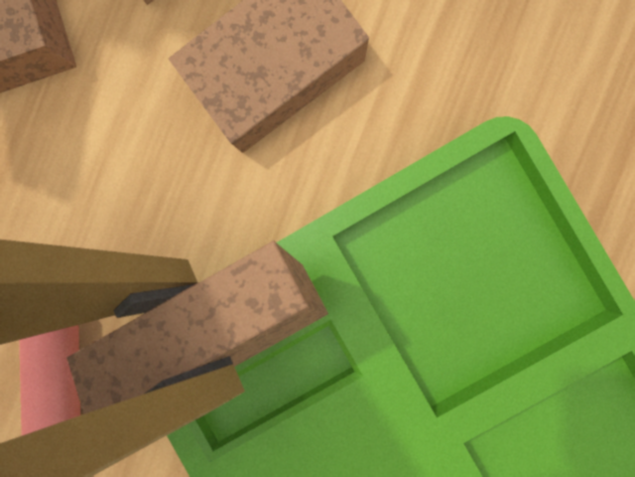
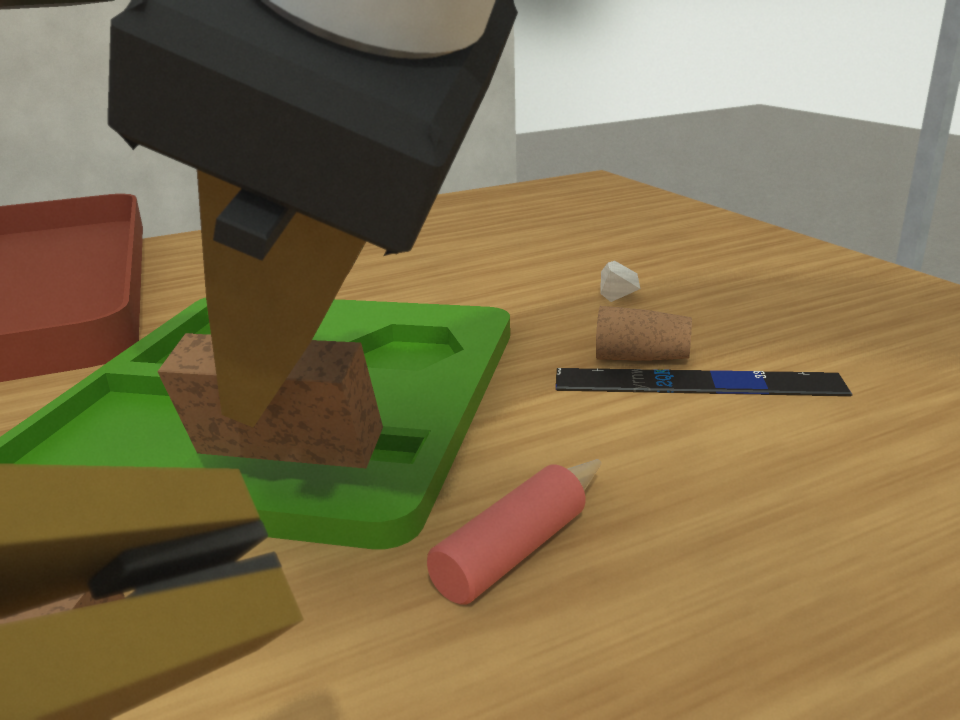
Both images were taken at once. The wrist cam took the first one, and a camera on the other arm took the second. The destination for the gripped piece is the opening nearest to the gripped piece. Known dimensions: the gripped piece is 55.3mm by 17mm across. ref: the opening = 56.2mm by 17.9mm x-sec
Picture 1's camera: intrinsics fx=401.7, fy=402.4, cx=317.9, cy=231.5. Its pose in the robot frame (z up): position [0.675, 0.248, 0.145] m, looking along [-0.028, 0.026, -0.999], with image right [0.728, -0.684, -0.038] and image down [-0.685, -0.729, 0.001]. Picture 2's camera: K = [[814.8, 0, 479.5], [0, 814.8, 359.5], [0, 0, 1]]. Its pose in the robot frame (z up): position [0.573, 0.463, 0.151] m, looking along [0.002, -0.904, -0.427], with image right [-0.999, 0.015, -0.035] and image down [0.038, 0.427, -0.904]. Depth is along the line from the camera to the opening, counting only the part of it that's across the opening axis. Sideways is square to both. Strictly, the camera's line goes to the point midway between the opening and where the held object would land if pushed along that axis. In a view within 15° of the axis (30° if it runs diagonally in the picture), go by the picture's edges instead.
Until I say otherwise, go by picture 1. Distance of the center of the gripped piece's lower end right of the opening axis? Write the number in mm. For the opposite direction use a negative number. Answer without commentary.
-19
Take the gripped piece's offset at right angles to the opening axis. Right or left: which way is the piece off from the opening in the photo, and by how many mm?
Left, 19 mm
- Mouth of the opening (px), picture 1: (269, 391)
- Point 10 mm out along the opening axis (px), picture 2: (333, 413)
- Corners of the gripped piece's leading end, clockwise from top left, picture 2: (221, 415), (383, 427), (366, 469), (197, 454)
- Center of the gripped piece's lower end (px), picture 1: (236, 333)
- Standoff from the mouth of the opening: 13 mm
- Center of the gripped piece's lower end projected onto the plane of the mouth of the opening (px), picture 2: (295, 476)
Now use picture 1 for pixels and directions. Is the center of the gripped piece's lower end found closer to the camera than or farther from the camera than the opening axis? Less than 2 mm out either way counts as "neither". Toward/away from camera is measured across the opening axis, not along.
Closer
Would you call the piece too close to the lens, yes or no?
Yes
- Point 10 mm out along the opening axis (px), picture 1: (264, 404)
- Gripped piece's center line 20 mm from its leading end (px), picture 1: (209, 333)
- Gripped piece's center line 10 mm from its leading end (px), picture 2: (281, 418)
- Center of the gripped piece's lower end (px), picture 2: (290, 441)
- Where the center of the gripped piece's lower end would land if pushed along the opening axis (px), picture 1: (246, 323)
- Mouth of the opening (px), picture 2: (337, 439)
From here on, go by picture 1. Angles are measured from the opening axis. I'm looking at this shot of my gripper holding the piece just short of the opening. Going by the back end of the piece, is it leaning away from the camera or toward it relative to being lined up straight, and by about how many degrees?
Toward the camera, 9°
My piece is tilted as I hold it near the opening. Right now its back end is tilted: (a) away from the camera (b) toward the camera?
b
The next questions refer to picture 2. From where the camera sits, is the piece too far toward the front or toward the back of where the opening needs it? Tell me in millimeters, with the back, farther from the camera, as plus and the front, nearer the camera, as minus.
-19 mm
